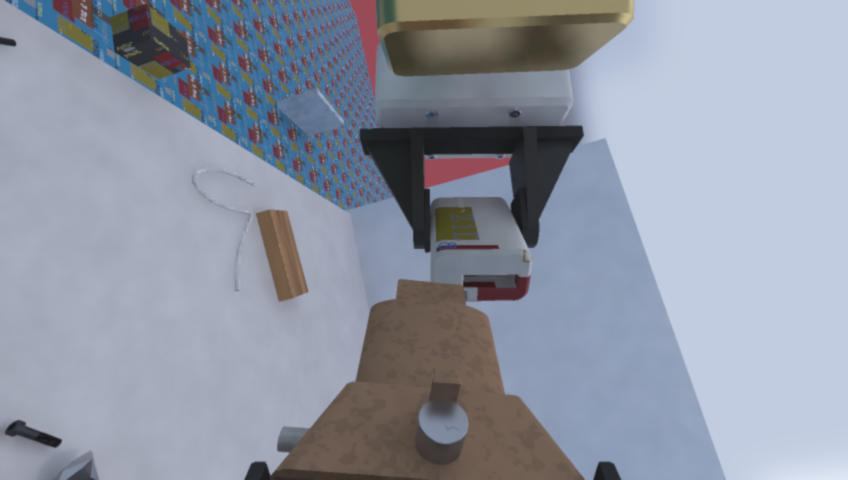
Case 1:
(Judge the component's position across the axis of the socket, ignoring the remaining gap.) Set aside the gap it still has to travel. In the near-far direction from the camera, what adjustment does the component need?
Move it farther from the camera.
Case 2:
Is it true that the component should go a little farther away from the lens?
Yes
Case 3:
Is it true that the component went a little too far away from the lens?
No
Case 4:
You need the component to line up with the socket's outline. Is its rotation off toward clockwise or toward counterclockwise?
It's off toward clockwise.
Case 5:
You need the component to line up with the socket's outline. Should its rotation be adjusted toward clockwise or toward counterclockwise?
It should be adjusted toward counterclockwise.
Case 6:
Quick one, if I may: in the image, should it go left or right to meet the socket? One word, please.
right
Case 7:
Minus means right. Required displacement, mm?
-20 mm
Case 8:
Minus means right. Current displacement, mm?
20 mm
